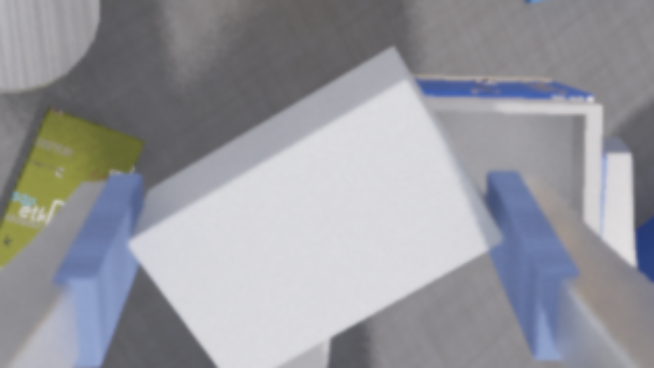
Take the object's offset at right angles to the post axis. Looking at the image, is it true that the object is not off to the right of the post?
Yes

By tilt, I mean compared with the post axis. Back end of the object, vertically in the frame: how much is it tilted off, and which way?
14°, down

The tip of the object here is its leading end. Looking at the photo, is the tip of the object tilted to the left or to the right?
To the left.

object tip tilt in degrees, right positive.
-6

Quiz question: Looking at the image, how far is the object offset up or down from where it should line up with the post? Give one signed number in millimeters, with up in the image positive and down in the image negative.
-2.0 mm

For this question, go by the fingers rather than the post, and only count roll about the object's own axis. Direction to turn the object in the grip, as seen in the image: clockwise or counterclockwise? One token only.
clockwise

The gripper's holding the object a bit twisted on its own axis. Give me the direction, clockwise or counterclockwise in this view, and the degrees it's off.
Counterclockwise, 31°

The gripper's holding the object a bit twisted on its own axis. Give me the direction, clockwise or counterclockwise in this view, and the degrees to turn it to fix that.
Clockwise, 31°

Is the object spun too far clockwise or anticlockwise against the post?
anticlockwise
